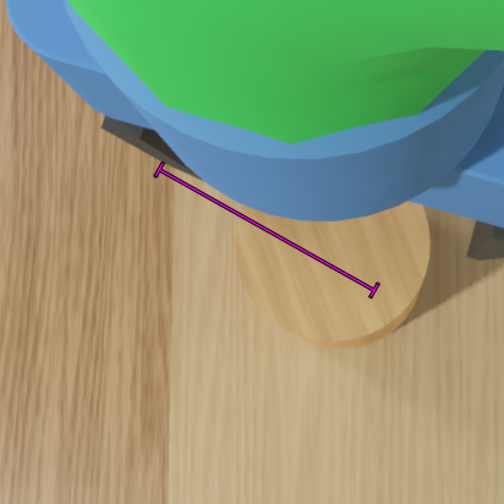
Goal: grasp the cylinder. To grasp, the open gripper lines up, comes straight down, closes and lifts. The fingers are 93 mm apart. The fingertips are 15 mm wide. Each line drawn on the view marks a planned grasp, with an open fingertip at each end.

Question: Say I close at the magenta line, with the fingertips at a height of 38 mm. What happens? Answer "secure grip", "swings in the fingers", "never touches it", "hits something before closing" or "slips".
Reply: hits something before closing
